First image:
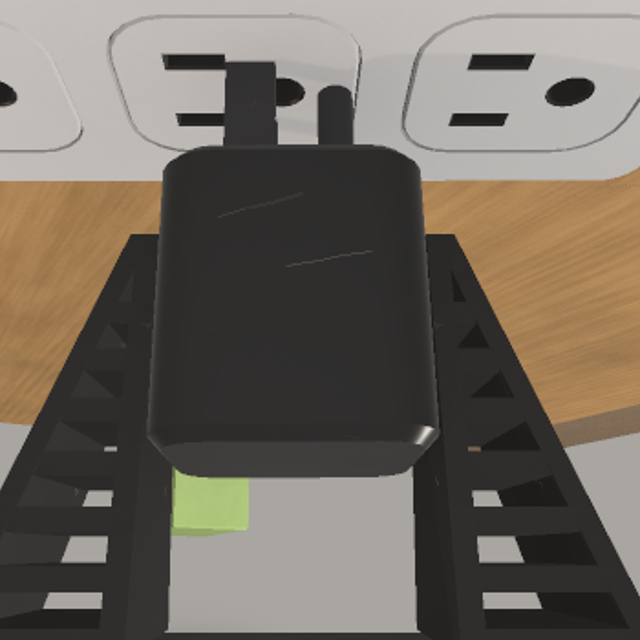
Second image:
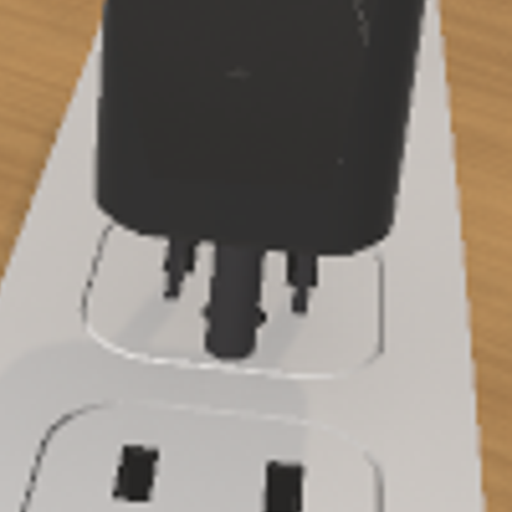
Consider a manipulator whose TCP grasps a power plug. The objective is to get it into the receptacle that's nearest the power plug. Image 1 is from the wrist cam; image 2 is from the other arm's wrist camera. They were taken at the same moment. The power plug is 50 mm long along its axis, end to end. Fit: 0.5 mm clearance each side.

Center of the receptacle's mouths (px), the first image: (237, 92)
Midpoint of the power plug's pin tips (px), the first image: (291, 93)
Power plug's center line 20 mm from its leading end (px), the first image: (291, 226)
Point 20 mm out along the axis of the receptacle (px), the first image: (234, 225)
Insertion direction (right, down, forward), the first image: [0.00, -0.94, 0.35]
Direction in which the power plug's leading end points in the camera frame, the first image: [-0.01, -0.94, 0.35]
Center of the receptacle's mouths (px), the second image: (238, 285)
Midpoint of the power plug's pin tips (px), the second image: (233, 319)
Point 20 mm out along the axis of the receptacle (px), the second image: (255, 106)
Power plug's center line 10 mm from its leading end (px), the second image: (242, 230)
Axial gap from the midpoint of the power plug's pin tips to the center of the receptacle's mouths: 0 mm
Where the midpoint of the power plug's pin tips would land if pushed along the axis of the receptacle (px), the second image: (233, 321)
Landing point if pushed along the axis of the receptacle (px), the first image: (291, 92)
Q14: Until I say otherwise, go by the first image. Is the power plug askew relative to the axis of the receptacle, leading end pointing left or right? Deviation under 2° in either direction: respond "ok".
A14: ok
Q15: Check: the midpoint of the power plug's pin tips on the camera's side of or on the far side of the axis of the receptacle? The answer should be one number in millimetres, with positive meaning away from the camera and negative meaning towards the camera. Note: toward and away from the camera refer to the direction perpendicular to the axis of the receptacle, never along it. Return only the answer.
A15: 0
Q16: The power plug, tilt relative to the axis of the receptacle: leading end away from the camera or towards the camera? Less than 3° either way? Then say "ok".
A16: ok
